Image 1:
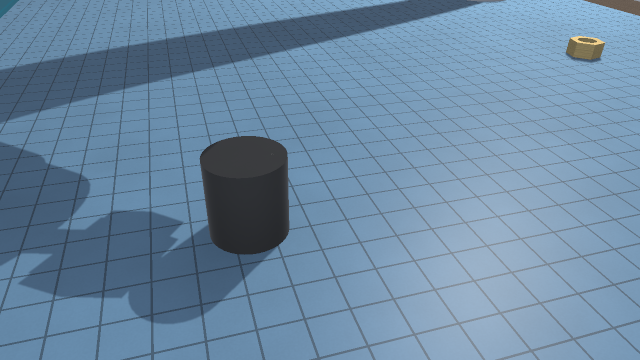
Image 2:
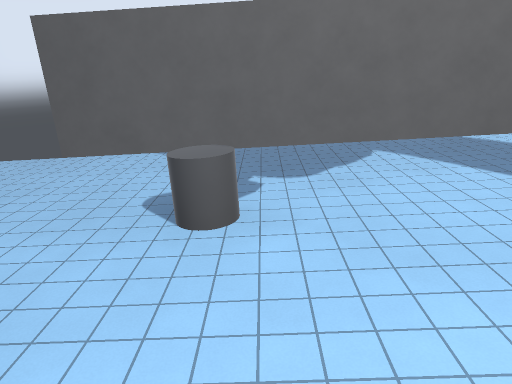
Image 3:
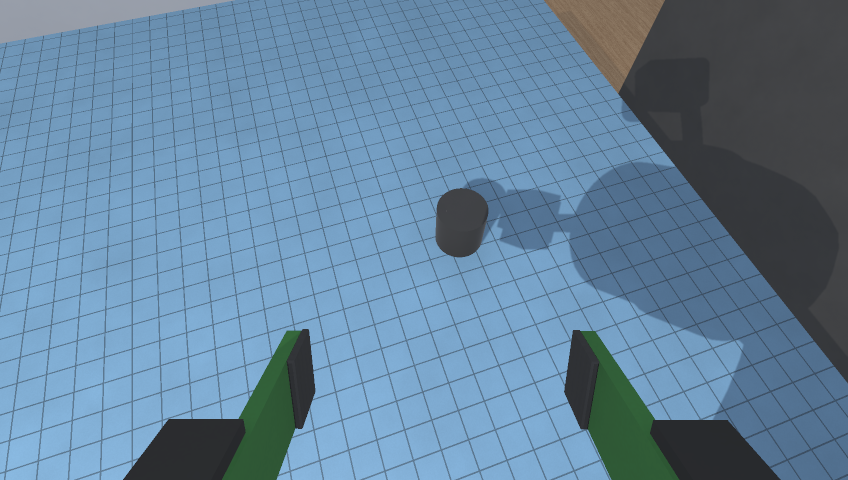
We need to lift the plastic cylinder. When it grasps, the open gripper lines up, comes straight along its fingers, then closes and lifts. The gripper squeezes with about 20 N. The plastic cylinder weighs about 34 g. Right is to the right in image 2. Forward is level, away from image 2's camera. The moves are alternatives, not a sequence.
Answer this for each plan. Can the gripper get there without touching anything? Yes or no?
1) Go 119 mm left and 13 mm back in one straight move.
Yes
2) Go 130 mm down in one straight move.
Yes
